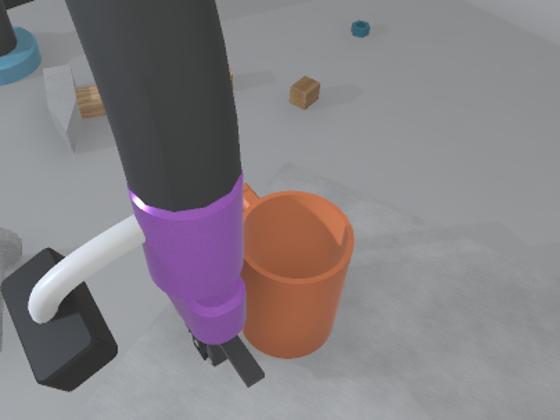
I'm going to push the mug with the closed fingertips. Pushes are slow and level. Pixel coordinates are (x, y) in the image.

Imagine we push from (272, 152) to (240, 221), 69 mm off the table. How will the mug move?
It slides, and turns counterclockwise by about 30° (seen from above).
